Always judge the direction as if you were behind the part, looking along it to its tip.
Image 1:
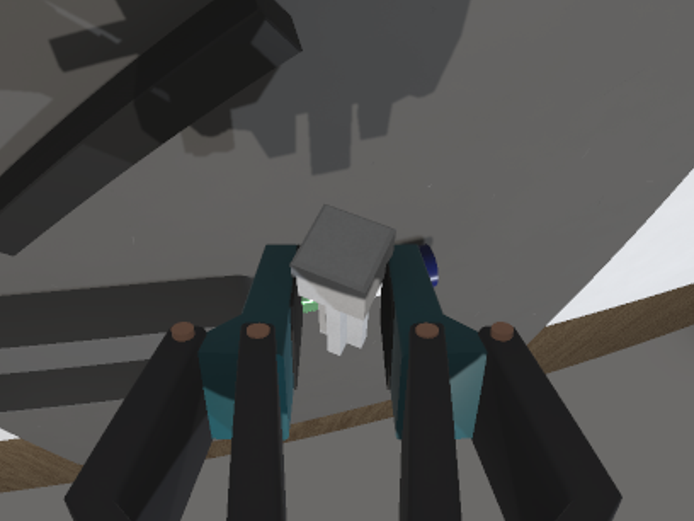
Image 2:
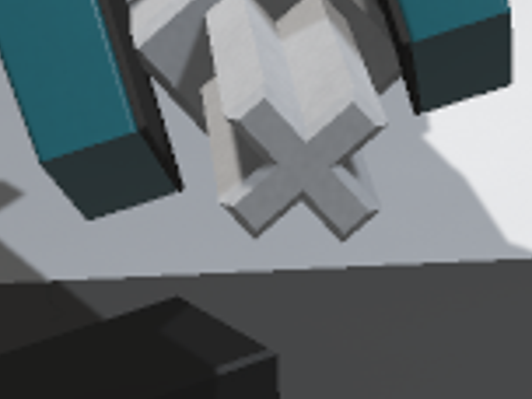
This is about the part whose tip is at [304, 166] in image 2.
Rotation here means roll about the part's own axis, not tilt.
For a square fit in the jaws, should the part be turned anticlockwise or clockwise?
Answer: anticlockwise
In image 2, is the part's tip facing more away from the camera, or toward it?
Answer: toward
